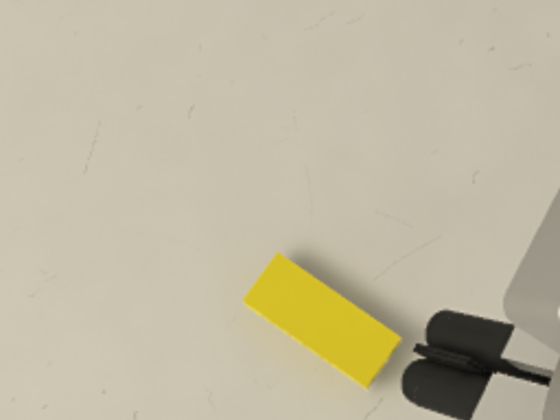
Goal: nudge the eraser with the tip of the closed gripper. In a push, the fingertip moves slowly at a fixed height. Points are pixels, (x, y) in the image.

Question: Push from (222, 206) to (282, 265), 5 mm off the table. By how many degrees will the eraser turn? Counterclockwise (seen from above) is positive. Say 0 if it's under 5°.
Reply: 0
